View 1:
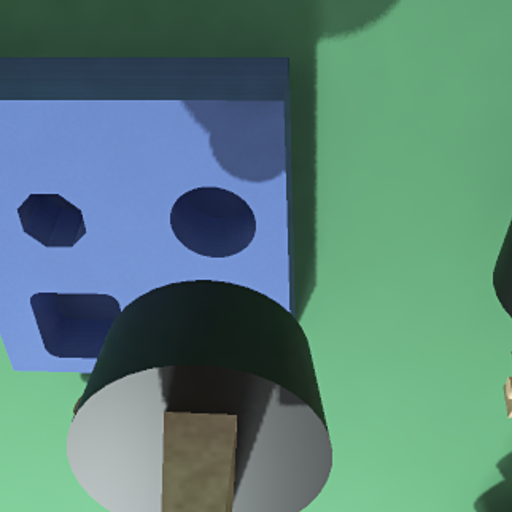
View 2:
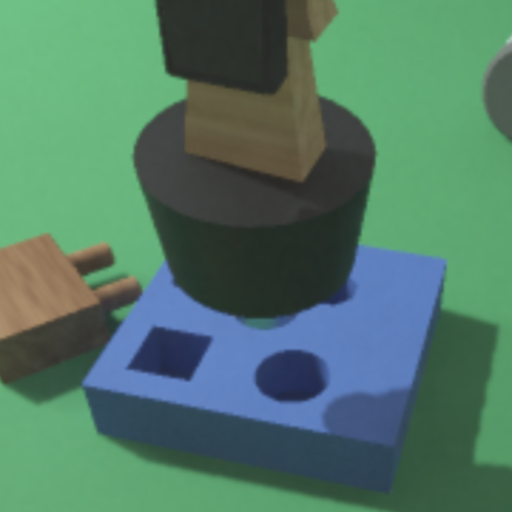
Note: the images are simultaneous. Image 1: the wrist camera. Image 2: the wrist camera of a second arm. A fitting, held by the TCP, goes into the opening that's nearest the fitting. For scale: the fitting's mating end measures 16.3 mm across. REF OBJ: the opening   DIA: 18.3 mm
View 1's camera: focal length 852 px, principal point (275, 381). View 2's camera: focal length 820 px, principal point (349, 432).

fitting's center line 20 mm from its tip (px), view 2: (260, 230)
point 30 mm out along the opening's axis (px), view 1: (194, 320)
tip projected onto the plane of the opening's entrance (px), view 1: (225, 241)
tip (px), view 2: (265, 304)

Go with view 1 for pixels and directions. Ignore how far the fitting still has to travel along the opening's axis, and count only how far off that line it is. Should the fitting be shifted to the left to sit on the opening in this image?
Yes

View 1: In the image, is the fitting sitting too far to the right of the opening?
Yes
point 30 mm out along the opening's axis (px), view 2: (287, 273)
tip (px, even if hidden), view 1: (212, 311)
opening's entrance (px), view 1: (213, 223)
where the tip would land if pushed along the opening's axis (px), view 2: (271, 378)

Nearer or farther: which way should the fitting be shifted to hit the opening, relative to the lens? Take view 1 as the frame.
Nearer

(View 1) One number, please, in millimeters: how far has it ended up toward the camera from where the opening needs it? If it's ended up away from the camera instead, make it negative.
-4.0 mm

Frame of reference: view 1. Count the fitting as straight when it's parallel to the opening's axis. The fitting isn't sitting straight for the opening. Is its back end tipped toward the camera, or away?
Toward
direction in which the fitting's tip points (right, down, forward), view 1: [0.00, -0.70, 0.71]
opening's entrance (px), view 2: (292, 375)
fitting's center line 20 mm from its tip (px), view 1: (206, 383)
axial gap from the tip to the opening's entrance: 22.4 mm

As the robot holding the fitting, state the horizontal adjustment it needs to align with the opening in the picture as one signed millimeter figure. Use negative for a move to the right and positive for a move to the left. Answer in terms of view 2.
-5.1 mm
